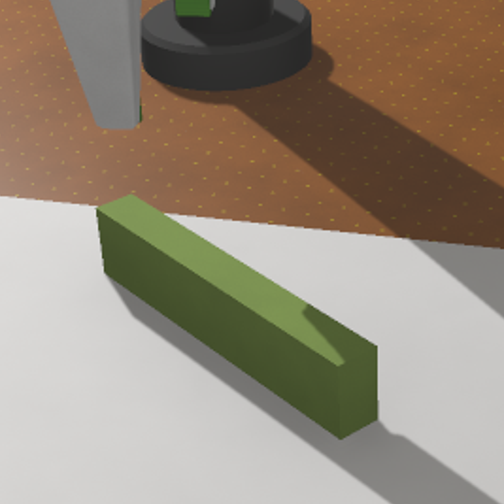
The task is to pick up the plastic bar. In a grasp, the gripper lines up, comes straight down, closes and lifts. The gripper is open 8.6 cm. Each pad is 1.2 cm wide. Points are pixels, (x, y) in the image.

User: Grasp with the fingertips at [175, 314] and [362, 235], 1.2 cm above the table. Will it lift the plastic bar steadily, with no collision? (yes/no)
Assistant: yes
